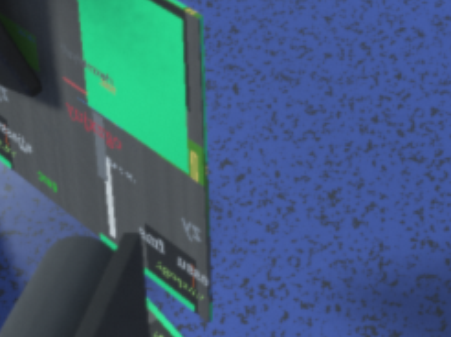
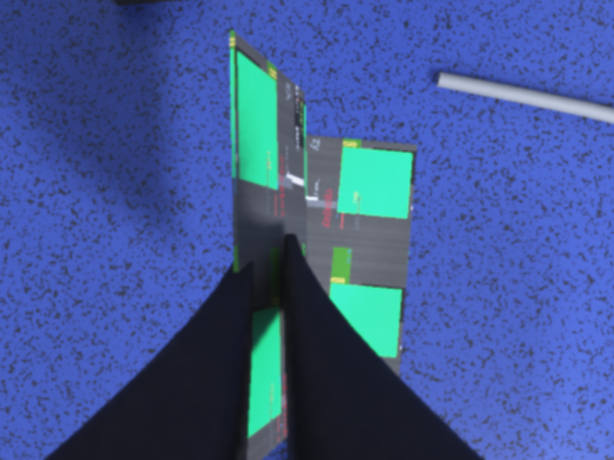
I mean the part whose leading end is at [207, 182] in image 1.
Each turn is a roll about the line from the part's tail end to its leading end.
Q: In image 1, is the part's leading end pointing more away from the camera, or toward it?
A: Toward
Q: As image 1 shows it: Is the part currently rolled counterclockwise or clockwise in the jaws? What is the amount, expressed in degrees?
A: 17 degrees clockwise
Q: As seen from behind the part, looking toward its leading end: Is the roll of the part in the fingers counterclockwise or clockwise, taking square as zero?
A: Counterclockwise
